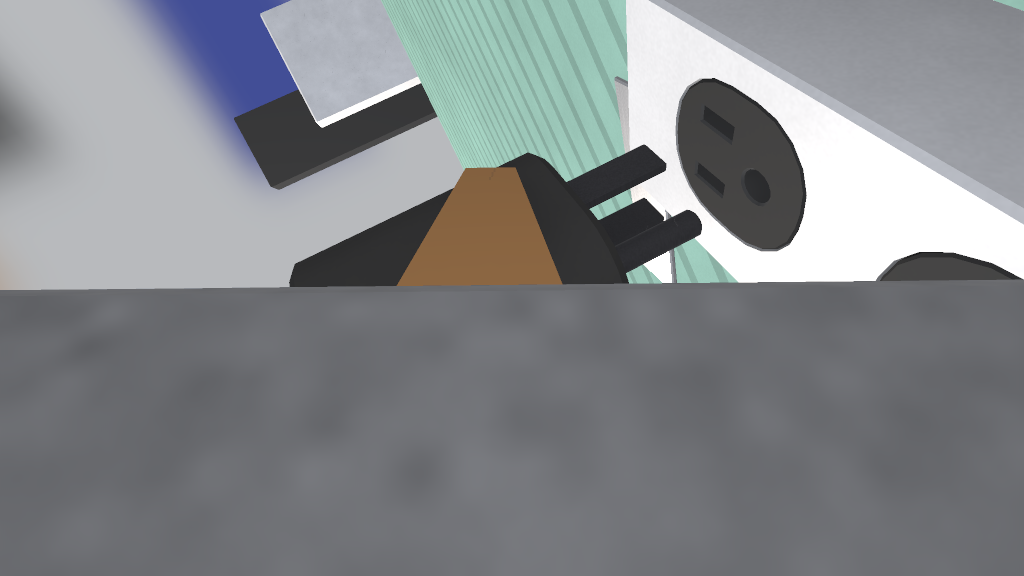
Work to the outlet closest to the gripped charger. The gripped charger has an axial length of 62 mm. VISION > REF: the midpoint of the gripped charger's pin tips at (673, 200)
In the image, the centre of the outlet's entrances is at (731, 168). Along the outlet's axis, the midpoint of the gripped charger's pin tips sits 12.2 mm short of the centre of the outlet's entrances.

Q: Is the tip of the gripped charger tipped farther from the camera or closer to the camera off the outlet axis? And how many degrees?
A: 0.0 degrees
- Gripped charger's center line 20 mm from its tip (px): (571, 252)
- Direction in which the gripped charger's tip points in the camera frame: [0.89, -0.45, 0.10]
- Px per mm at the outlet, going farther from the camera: 3.4
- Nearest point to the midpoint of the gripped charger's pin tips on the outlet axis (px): (671, 198)
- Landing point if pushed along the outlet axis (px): (733, 170)
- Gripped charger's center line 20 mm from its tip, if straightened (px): (571, 252)
